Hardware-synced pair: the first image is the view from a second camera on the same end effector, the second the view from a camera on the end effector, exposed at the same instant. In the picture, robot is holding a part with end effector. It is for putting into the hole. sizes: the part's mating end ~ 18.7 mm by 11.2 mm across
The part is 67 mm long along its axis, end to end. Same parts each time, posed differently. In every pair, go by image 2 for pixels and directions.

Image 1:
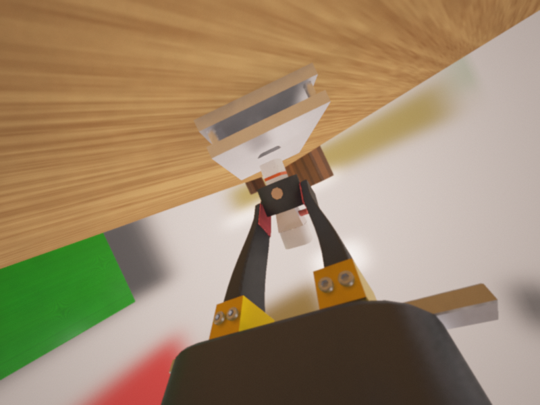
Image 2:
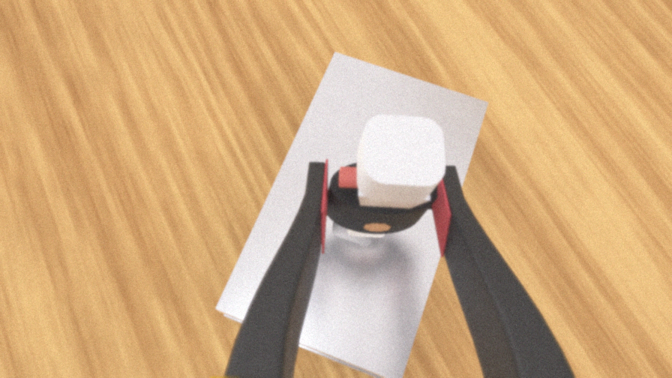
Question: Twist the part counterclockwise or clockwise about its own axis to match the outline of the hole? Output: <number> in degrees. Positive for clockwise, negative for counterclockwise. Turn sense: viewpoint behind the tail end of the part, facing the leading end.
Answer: 19
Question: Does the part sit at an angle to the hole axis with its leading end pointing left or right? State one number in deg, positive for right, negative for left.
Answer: -5
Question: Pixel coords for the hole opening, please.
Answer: (355, 225)

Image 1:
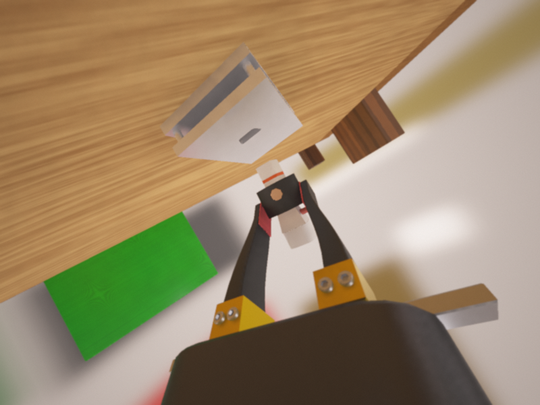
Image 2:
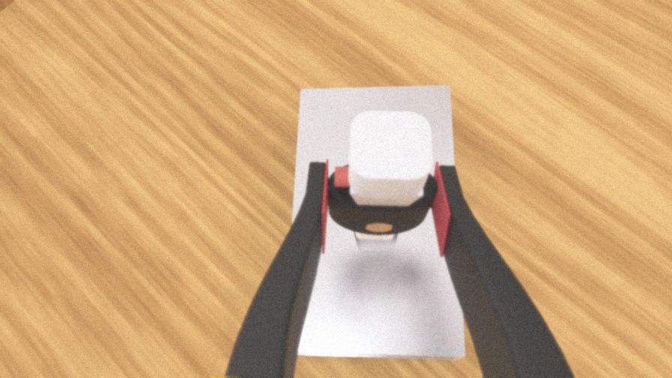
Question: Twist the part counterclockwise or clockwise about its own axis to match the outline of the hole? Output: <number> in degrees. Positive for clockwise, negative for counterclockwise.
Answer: 0
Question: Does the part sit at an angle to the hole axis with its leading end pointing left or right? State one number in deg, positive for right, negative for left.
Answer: -5
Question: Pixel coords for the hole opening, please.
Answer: (376, 235)
